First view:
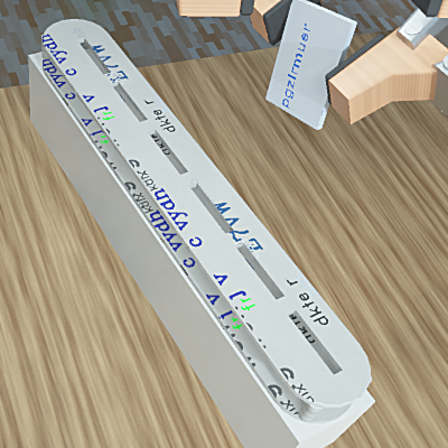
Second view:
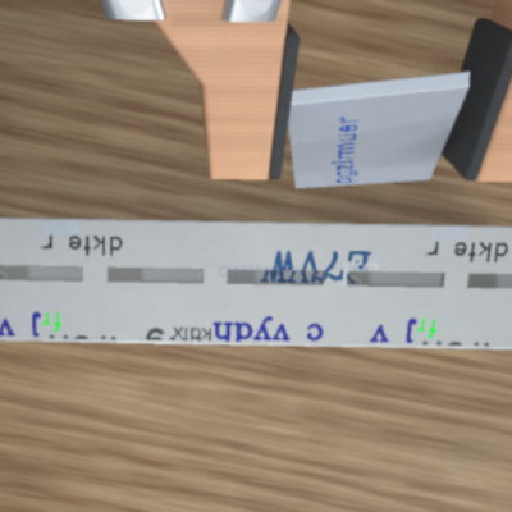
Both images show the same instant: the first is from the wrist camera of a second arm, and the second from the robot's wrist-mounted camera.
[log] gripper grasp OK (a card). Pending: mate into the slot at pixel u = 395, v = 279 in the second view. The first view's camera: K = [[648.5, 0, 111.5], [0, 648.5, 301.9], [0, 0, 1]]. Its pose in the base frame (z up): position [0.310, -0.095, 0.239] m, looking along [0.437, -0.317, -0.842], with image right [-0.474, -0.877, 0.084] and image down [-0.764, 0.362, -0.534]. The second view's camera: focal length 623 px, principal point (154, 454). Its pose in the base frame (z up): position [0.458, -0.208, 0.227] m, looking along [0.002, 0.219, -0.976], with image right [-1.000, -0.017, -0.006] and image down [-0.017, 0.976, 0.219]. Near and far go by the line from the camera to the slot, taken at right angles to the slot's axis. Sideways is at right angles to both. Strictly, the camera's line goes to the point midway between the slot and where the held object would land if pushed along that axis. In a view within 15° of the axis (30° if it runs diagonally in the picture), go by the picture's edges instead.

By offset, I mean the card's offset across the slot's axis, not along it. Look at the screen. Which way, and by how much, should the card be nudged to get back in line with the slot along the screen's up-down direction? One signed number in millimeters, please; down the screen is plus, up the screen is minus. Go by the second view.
+23 mm
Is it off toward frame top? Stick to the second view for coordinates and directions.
Yes
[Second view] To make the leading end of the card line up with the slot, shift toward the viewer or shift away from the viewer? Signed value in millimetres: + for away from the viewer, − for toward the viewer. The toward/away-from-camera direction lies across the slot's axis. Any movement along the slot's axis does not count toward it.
18
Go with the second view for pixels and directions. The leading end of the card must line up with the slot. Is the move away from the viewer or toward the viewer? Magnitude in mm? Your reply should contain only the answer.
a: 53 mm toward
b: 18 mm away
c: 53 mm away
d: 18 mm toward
b
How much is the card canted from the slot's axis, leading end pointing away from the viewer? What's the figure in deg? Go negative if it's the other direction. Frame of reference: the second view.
11
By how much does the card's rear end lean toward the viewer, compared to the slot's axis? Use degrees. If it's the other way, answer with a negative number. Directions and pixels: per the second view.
11
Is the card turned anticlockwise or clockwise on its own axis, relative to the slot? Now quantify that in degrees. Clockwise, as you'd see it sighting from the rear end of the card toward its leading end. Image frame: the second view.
0 degrees
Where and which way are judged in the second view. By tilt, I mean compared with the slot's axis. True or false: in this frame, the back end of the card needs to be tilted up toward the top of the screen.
False
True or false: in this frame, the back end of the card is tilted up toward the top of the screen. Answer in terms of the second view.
True
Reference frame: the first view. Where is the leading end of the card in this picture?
(292, 113)
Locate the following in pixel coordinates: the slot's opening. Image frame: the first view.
(259, 270)
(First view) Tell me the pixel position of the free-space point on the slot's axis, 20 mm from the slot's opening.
(276, 235)
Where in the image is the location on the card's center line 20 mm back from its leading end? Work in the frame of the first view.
(311, 50)
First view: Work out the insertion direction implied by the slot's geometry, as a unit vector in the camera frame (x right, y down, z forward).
[-0.08, 0.53, 0.84]
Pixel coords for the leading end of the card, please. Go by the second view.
(361, 179)
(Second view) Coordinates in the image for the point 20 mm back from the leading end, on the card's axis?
(368, 129)
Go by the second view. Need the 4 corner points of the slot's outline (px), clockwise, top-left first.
(348, 271), (445, 272), (443, 287), (346, 286)
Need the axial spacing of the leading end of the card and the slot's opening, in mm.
46
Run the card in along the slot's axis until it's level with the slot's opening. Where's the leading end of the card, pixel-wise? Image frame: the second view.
(305, 216)
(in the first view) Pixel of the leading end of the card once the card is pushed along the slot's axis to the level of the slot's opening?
(254, 207)
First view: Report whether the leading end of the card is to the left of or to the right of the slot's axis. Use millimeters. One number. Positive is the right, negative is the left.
-11
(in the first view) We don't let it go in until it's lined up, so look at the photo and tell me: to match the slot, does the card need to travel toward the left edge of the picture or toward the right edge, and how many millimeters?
Toward the right edge, 11 mm
